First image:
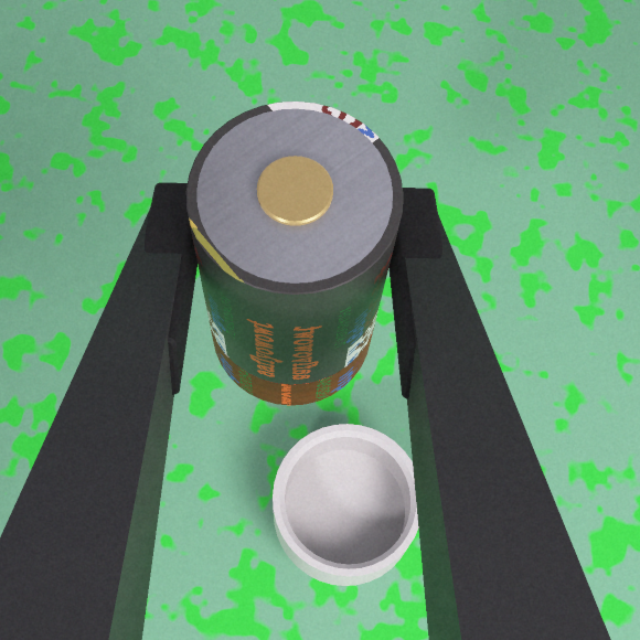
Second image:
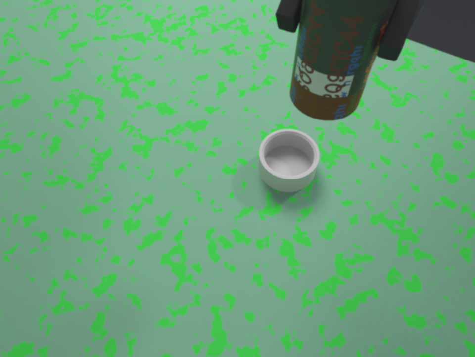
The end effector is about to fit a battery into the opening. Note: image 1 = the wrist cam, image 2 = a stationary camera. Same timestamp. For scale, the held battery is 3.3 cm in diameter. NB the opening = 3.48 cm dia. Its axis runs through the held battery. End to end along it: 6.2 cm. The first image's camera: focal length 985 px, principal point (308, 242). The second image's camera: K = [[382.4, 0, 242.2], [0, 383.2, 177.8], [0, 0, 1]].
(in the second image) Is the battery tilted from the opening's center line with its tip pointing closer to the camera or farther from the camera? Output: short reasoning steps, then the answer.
If it were straight, the battery would be seen about 44° from end-on
It's seen about 46° from end-on
Its rear end leans 46 - 44 = 2° farther from the camera, so its tip points closer to the camera
So: Closer
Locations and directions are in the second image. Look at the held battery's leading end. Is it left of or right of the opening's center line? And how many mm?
Right, 12.9 mm
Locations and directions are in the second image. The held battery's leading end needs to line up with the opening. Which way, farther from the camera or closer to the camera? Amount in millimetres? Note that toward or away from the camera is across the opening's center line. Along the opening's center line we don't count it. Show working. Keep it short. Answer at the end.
The second image: tip at (324, 94), opening at (289, 153)
The first image: tip at (291, 328), opening at (348, 497)
Let g be the gap along the axis, d the offset away from the second image's camera, and s the offset to the right in the second image
s ≈ 12.9 mm
In the second image it looks 29.7 mm out along the axis: 0.57 g + 0.82 d - 0.04 s = 29.7
In the first image it looks 29.6 mm out along the axis: 0.22 g - 0.88 d - 0.43 s = 29.6
Solving: g = 81.2 mm, d = -19.6 mm
So: Farther, 19.6 mm
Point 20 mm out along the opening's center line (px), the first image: (352, 480)
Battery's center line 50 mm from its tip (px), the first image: (294, 223)
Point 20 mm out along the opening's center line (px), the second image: (292, 135)
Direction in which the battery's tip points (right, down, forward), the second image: [0.00, 0.53, 0.85]
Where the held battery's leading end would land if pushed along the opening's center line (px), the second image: (303, 180)
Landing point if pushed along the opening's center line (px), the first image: (289, 436)
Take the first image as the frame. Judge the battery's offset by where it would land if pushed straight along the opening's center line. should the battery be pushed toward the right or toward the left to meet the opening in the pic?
toward the right
